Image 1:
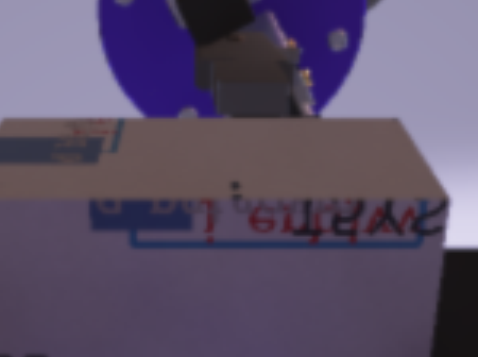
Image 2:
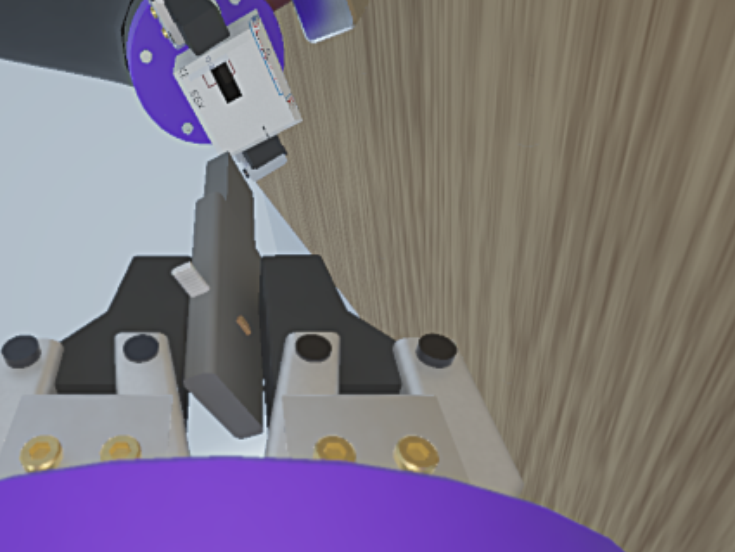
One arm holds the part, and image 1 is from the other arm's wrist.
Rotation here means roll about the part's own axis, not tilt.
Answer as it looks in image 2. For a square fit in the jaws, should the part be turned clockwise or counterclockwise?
clockwise
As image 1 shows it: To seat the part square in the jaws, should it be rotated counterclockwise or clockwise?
counterclockwise
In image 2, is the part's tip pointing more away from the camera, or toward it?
away
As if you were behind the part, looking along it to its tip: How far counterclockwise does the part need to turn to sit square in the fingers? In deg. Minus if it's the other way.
-29
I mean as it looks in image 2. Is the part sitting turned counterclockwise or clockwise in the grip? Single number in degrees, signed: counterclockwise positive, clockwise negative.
29
